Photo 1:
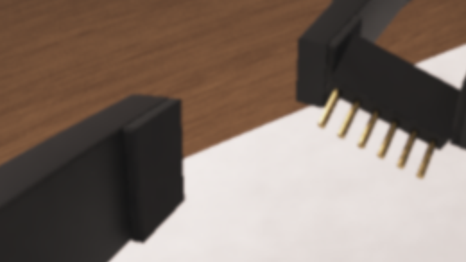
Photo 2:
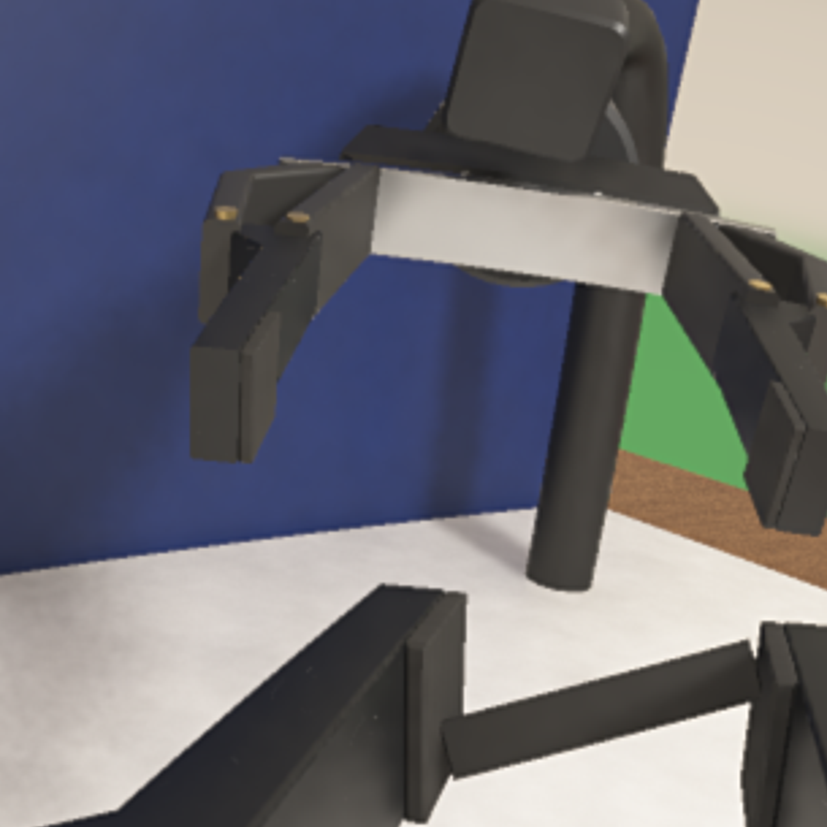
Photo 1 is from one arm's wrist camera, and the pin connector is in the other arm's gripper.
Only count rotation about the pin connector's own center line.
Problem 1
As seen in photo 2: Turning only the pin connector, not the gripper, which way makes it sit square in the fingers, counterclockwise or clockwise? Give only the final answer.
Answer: clockwise
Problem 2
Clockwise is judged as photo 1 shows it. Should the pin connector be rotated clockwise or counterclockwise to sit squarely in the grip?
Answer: counterclockwise
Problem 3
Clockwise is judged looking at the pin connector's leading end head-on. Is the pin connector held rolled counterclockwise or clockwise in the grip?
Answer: clockwise
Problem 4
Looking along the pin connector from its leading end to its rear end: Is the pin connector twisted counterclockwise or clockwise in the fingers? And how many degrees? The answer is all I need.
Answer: clockwise, 20 deg
